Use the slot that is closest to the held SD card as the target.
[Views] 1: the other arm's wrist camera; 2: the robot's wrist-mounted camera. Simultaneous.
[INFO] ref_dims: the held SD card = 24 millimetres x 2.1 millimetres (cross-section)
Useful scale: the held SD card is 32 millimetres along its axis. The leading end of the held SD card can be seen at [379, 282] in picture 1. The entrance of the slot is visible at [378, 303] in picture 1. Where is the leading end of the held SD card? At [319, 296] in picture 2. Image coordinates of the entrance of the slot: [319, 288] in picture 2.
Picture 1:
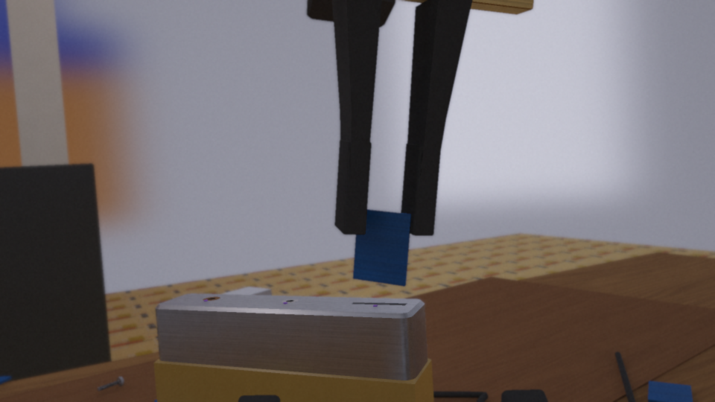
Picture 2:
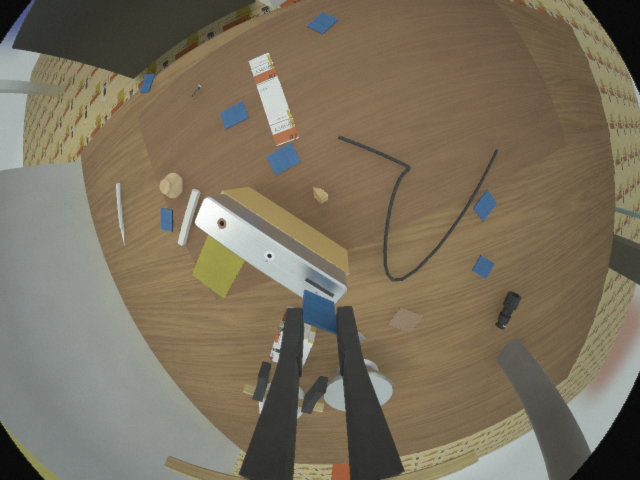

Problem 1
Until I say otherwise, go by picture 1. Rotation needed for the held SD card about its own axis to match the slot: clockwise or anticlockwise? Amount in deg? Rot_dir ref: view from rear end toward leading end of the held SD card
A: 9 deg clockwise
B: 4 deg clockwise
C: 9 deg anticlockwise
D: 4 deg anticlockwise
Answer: B
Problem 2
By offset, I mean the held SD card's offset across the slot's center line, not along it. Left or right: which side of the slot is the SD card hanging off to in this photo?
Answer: right
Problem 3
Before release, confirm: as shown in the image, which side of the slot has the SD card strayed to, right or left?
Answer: Right
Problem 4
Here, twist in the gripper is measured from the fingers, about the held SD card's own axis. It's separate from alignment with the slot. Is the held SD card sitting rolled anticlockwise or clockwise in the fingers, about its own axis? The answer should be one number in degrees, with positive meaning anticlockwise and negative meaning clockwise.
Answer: -31
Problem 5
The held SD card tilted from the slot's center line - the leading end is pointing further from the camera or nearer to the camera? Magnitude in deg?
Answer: Further, 5 deg
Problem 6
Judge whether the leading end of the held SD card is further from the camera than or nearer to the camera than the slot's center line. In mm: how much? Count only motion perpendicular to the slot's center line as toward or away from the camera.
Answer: Nearer, 1.6 mm
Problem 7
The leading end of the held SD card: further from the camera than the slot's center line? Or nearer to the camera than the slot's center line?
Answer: Nearer
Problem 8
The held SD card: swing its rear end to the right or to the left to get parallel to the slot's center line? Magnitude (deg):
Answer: Left, 7 deg
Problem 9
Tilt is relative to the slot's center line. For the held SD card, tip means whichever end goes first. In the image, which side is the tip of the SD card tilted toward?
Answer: Left
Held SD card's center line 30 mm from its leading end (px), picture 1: [383, 215]
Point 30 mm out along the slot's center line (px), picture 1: [374, 237]
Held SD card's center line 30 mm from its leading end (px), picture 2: [319, 325]
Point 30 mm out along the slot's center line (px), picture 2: [315, 309]
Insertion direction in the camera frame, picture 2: [0.14, -0.24, 0.96]
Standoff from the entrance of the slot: 10.0 mm
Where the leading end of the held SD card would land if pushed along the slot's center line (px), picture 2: [320, 290]
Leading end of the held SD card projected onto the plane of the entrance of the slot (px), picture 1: [380, 304]
